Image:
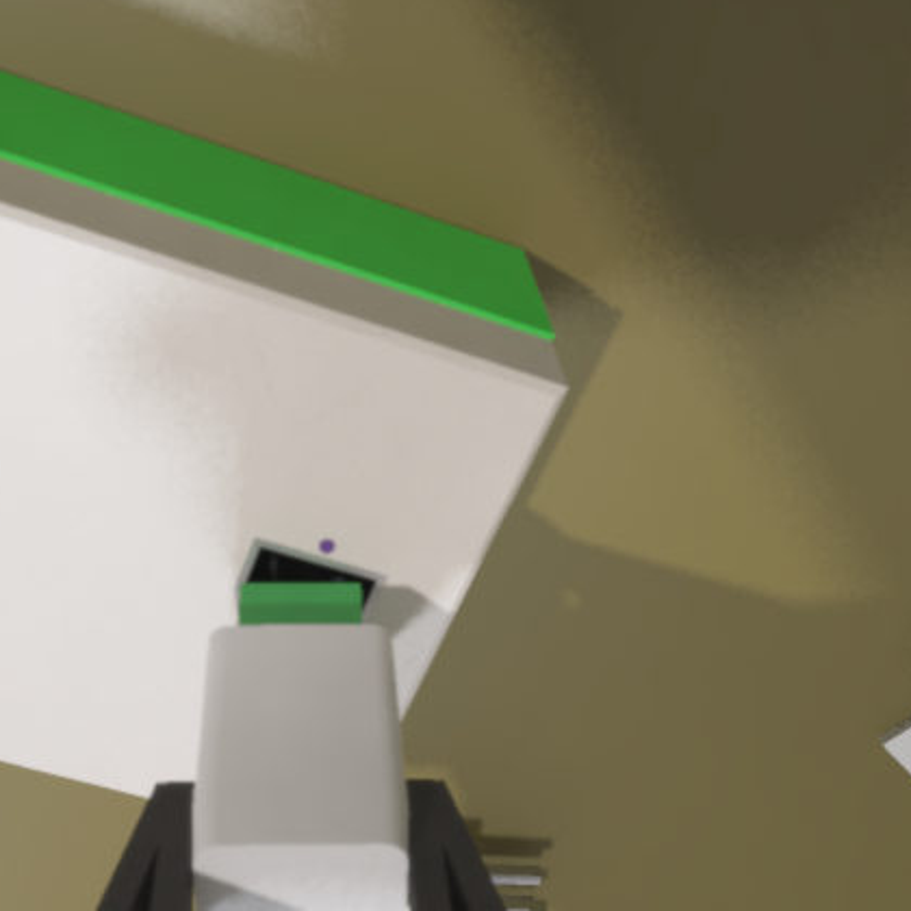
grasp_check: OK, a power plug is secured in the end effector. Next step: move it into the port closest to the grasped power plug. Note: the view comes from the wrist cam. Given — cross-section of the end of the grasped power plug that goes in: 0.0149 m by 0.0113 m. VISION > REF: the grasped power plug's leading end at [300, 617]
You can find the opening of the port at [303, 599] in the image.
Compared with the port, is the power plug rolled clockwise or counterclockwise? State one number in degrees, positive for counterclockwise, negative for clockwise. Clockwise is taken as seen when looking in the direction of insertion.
19
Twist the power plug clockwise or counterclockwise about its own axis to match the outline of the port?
clockwise
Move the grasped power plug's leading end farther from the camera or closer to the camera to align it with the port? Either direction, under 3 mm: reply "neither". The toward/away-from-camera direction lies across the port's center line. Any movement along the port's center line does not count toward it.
neither
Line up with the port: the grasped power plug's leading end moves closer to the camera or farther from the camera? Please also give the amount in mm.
closer, 2 mm
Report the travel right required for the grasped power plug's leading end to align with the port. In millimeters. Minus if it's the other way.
0
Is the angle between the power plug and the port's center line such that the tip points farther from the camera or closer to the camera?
closer
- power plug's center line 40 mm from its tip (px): [300, 877]
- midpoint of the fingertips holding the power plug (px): [300, 795]
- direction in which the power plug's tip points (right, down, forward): [-0.02, -0.51, 0.86]
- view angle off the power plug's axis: 40°
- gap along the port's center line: 1 mm
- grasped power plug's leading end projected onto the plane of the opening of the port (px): [300, 611]
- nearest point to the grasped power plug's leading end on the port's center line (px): [303, 606]
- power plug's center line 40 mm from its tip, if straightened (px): [297, 864]
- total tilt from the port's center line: 3°
